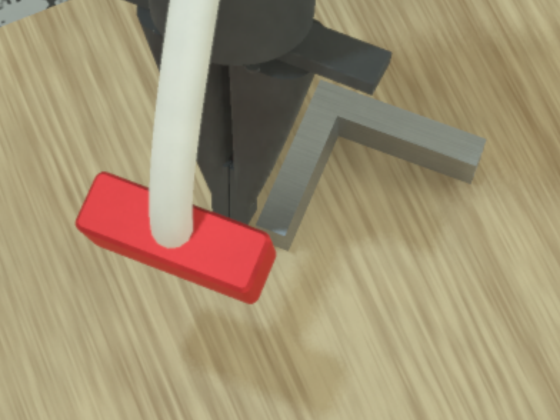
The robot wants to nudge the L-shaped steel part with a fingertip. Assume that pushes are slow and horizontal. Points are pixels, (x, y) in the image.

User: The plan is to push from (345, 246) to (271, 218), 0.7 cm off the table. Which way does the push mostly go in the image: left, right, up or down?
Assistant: left

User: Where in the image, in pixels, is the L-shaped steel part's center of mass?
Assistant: (354, 152)

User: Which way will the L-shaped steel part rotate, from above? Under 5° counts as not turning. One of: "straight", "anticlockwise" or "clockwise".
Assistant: clockwise
